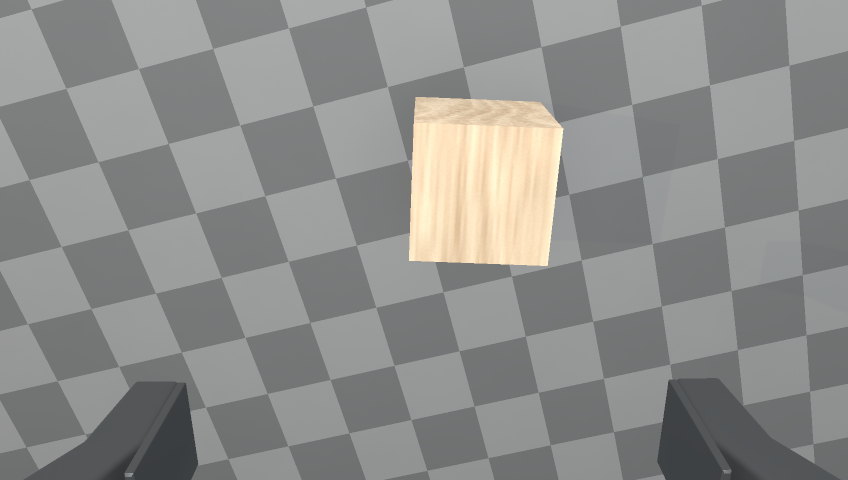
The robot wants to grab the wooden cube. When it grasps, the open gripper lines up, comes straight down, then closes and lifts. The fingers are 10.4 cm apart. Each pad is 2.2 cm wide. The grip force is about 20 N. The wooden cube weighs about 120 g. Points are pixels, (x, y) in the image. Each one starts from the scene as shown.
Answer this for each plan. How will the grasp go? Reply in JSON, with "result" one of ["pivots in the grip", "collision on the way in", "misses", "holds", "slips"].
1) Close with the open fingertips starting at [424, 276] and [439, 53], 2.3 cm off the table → {"result": "holds"}
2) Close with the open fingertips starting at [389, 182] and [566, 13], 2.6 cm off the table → {"result": "slips"}
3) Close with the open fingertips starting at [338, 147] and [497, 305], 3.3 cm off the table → {"result": "slips"}
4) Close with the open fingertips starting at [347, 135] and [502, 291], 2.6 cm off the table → {"result": "slips"}
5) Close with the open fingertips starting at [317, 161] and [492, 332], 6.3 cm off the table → {"result": "misses"}
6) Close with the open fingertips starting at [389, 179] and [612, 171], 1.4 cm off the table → {"result": "holds"}
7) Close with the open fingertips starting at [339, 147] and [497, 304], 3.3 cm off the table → {"result": "slips"}
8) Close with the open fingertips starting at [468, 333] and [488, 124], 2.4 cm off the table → {"result": "collision on the way in"}
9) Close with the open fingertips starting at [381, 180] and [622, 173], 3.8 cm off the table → {"result": "holds"}
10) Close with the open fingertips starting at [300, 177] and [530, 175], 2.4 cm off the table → {"result": "collision on the way in"}
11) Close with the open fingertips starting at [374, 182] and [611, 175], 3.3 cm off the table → {"result": "holds"}
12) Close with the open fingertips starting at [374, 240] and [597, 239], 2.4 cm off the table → {"result": "holds"}
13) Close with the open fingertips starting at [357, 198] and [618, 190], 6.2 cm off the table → {"result": "misses"}
